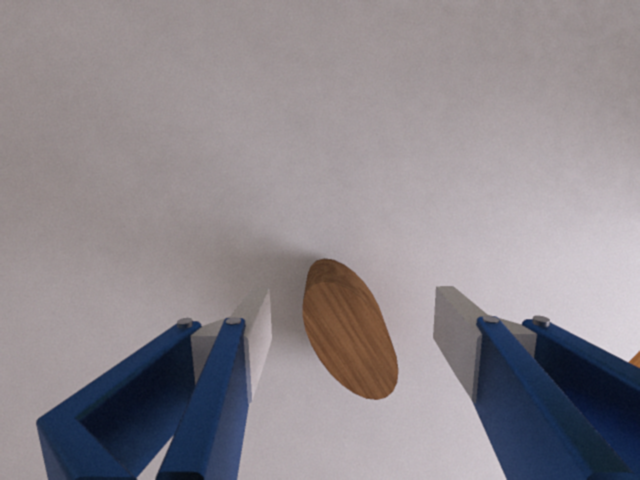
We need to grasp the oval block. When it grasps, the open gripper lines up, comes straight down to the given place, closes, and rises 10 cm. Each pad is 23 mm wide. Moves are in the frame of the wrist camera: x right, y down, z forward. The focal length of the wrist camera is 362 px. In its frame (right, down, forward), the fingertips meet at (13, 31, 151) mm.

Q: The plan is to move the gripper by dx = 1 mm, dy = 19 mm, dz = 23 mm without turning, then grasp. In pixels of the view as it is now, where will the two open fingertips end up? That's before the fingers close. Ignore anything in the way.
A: (278, 344) and (420, 344)

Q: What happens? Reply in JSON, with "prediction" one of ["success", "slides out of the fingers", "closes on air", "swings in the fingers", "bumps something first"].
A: {"prediction": "closes on air"}

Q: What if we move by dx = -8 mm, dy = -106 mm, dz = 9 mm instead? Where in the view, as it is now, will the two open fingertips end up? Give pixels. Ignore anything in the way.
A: (255, 69) and (409, 66)

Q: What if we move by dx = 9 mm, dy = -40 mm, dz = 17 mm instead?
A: (296, 220) and (443, 218)
